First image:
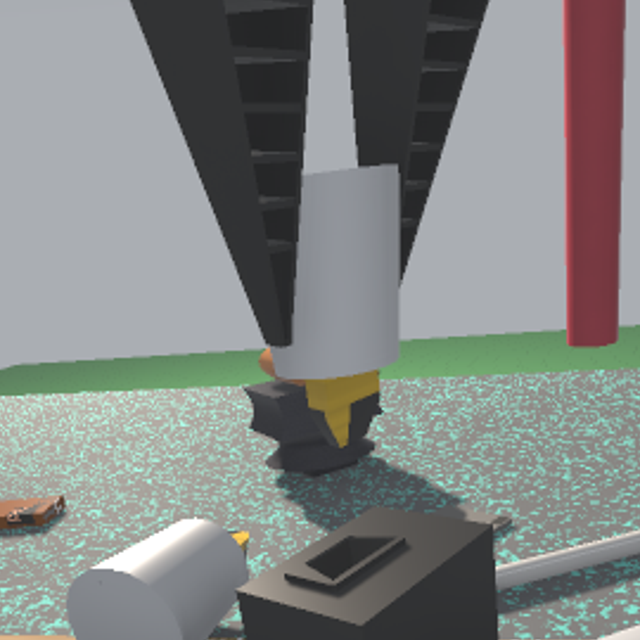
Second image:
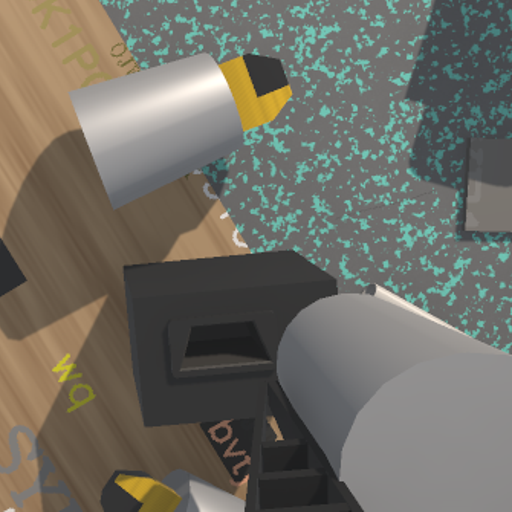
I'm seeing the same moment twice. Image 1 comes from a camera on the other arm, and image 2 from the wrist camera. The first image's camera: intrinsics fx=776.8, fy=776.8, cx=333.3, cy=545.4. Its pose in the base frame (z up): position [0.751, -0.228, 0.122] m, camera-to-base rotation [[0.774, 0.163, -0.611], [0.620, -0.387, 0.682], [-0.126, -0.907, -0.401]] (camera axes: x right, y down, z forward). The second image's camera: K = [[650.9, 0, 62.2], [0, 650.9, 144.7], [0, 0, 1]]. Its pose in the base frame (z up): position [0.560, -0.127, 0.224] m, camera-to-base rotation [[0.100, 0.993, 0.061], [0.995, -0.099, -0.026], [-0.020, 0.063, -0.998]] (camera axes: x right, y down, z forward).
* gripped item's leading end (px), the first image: (346, 440)
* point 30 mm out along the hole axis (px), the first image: (331, 440)

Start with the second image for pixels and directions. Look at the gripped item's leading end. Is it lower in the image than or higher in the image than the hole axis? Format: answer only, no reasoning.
higher

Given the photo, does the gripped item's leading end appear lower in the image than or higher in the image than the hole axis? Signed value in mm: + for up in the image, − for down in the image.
13
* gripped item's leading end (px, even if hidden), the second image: (315, 331)

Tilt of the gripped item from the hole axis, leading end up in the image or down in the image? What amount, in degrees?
0°
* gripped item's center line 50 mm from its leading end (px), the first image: (321, 241)
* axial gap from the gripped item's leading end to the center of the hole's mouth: 23 mm
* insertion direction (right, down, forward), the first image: [0.13, 0.91, 0.40]
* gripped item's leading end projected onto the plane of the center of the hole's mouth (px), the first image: (356, 521)
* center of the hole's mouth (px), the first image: (346, 553)
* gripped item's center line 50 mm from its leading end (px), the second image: (421, 431)
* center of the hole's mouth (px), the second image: (224, 345)

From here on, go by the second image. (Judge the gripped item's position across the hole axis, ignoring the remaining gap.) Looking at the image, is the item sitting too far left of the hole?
No
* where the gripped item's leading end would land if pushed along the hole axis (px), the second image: (285, 302)
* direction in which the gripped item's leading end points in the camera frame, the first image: [0.13, 0.91, 0.40]
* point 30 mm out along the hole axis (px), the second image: (252, 391)

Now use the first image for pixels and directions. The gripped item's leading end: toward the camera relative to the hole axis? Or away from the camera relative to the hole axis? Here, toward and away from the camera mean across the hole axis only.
away

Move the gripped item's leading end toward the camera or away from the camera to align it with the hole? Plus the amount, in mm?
toward, 21 mm
